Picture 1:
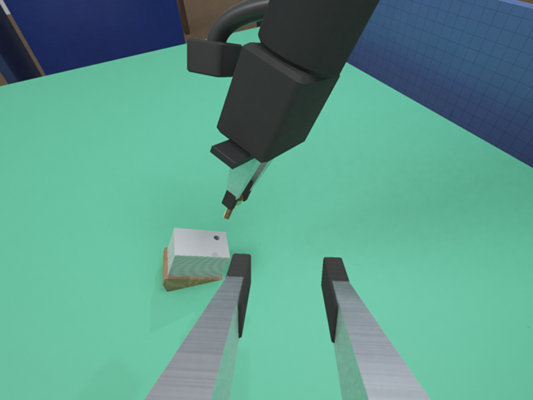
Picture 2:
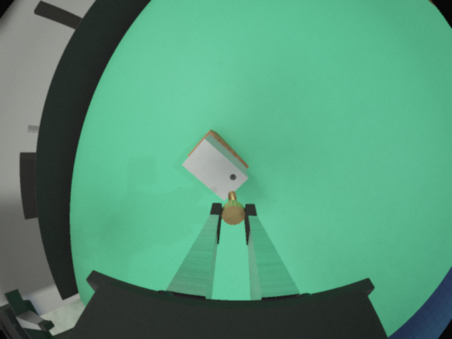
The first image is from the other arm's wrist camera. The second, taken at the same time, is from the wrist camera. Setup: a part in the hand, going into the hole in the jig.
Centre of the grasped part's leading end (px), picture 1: (226, 217)
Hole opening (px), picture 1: (216, 237)
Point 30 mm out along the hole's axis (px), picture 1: (225, 218)
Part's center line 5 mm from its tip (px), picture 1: (227, 213)
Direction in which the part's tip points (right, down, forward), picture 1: [-0.39, 0.72, 0.57]
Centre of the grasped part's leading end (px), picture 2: (232, 194)
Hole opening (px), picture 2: (233, 177)
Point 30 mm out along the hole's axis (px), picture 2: (233, 192)
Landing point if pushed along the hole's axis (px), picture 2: (232, 178)
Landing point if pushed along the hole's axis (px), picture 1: (216, 238)

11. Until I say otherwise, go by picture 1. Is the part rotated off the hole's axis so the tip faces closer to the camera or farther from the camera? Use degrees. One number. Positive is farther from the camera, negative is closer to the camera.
-2
